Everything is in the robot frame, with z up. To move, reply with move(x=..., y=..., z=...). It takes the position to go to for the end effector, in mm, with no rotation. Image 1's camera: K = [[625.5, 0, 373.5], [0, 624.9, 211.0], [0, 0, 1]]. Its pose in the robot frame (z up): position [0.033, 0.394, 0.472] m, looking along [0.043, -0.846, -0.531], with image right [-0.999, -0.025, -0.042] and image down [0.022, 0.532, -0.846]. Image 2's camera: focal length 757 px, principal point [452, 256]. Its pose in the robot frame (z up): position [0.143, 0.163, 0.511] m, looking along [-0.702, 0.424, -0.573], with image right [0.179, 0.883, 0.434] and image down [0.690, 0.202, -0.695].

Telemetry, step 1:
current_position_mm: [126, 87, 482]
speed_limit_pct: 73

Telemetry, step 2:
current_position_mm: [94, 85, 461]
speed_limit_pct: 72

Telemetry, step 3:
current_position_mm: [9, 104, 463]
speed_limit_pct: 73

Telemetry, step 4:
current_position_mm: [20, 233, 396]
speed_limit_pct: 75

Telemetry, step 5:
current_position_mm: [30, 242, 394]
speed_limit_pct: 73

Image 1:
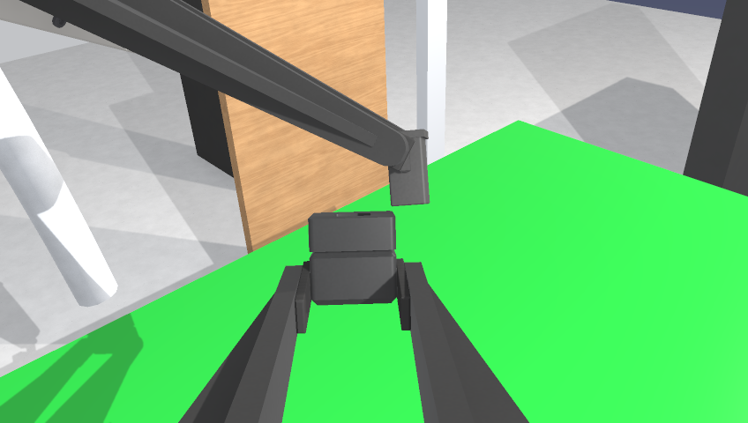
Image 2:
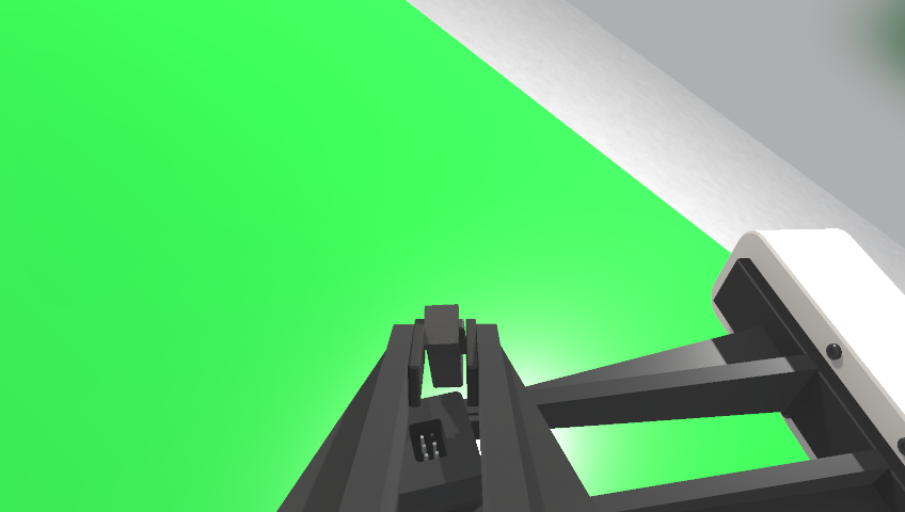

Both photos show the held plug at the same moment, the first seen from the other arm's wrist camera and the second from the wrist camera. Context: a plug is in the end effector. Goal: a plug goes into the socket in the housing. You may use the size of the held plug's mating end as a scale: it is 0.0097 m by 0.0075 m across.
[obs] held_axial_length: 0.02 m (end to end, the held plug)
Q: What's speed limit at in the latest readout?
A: 73%
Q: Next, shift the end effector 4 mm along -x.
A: move(x=26, y=242, z=394)
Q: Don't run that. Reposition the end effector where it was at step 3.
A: move(x=9, y=104, z=463)
